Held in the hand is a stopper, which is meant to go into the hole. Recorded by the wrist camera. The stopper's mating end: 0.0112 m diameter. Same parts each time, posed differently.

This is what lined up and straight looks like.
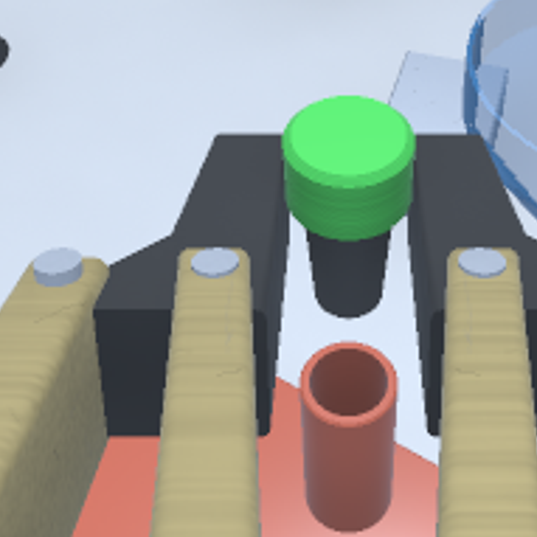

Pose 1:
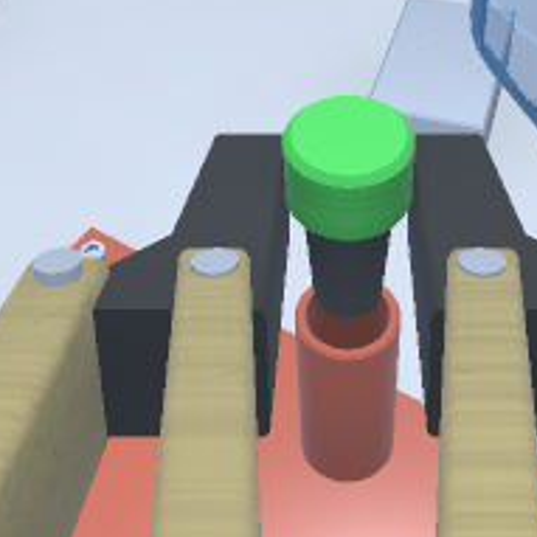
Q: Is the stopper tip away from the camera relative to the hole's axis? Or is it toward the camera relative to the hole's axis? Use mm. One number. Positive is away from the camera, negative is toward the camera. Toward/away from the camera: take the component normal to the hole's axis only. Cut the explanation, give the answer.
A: 0.2

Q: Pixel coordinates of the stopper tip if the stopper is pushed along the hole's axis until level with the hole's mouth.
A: [347, 312]

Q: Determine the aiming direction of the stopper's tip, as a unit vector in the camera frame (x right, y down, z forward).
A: [-0.01, 0.75, 0.66]

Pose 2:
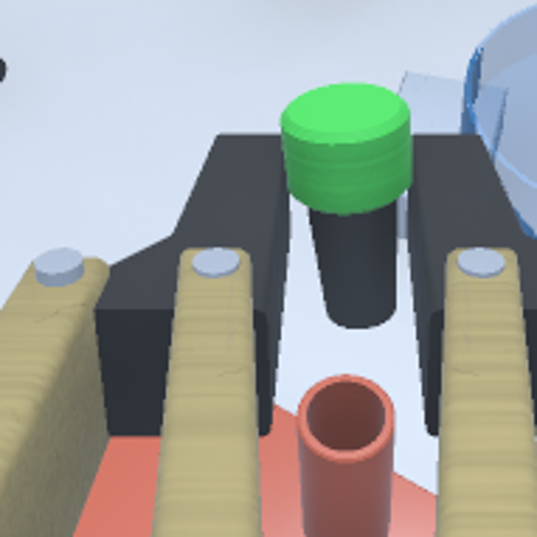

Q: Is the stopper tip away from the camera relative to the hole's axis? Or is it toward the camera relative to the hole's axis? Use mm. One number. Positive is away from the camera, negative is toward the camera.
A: -0.4

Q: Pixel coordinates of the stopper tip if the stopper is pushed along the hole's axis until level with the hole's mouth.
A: [359, 418]

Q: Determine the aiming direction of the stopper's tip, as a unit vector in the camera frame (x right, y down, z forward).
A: [0.07, 0.91, 0.42]

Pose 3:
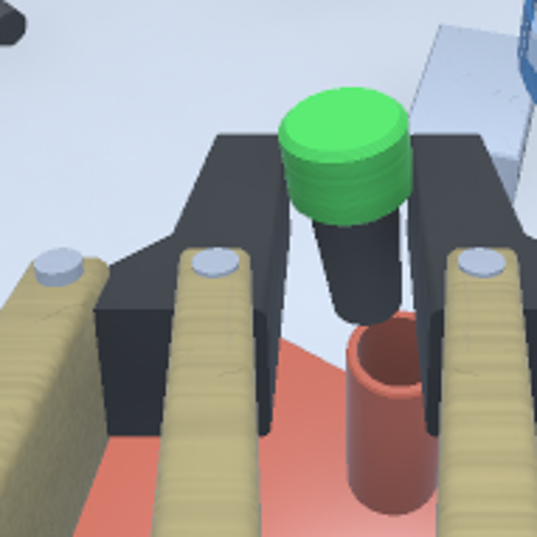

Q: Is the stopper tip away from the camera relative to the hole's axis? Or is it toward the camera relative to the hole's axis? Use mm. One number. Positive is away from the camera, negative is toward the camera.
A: -0.4

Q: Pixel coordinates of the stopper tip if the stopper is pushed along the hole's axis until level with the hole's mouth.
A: [366, 351]

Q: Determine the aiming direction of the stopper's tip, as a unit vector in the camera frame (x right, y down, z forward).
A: [0.11, 0.84, 0.52]

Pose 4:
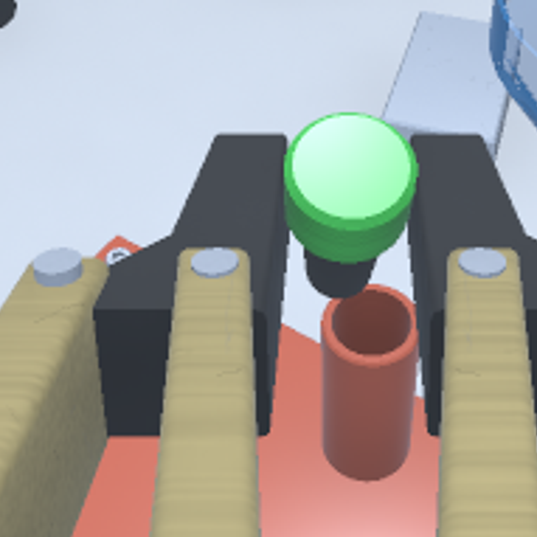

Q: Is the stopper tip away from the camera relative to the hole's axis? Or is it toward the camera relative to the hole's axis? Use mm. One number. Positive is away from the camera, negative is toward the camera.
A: 0.2

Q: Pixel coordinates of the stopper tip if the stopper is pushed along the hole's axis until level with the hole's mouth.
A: [338, 319]

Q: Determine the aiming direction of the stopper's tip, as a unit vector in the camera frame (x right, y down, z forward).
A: [-0.06, 0.54, 0.84]

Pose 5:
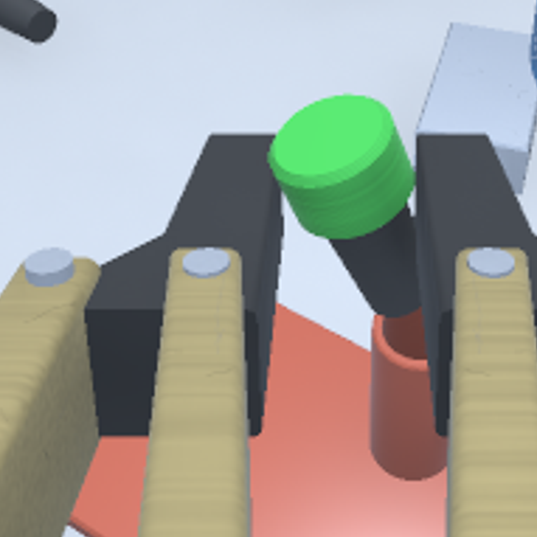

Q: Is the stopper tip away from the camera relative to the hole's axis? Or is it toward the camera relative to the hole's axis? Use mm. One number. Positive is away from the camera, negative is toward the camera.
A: -8.6

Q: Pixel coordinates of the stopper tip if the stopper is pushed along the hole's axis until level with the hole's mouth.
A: [395, 373]

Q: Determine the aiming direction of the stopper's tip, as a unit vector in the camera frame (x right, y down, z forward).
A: [0.32, 0.74, 0.59]
